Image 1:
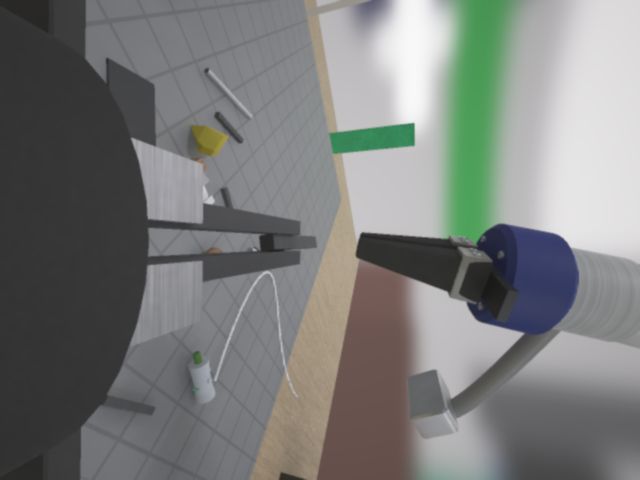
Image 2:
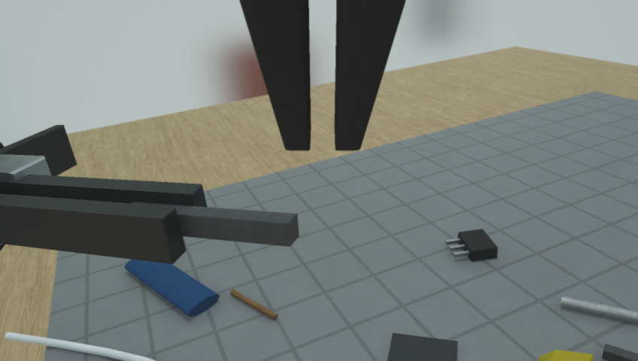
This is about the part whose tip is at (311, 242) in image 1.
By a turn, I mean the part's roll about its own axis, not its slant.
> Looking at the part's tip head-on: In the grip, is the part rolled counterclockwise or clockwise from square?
clockwise
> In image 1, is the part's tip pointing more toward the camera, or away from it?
away
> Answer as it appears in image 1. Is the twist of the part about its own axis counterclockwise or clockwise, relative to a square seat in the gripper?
counterclockwise
